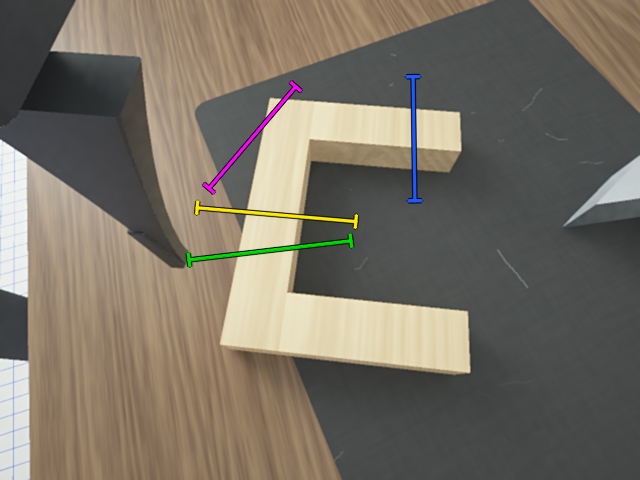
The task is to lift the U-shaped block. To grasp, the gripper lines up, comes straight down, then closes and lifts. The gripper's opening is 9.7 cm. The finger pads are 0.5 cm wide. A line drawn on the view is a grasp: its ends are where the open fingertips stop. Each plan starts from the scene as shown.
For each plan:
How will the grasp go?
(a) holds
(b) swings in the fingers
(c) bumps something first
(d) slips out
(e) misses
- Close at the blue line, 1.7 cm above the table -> a
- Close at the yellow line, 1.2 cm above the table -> a
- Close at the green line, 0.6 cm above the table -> a
